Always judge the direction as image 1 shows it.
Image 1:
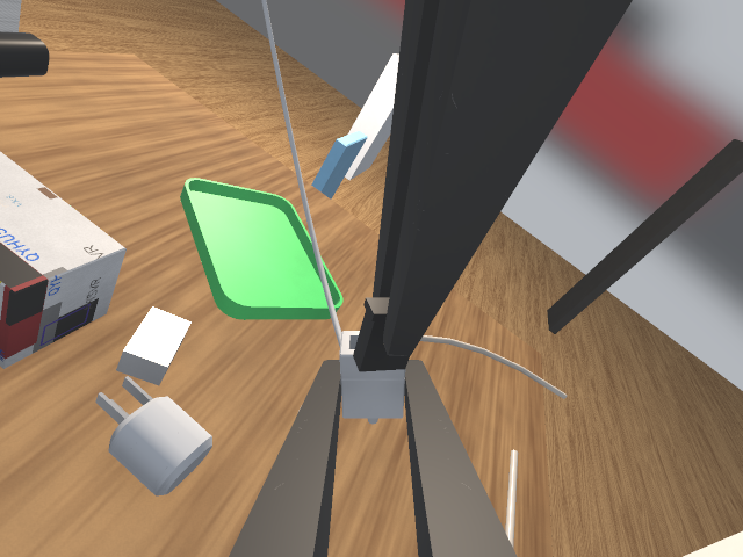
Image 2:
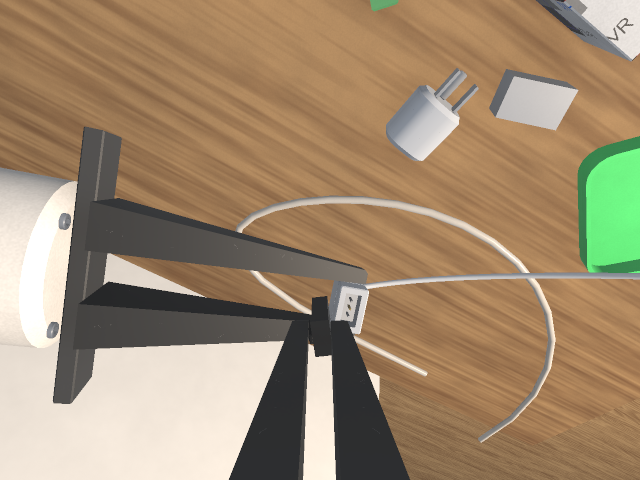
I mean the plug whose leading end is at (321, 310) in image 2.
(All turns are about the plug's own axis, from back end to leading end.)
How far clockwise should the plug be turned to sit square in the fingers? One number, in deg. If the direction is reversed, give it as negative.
7
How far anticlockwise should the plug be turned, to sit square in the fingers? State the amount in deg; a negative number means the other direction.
-7
